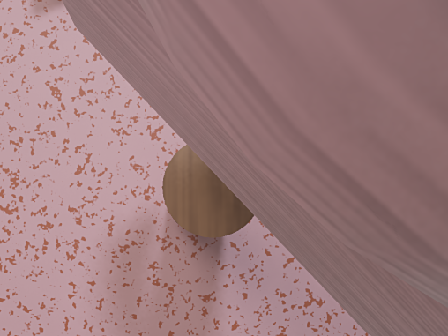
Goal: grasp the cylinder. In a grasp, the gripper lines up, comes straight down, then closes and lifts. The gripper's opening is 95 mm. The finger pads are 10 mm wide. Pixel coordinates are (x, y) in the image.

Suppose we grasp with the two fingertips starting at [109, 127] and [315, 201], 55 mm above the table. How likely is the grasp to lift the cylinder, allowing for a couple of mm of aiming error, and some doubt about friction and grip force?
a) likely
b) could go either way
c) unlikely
b
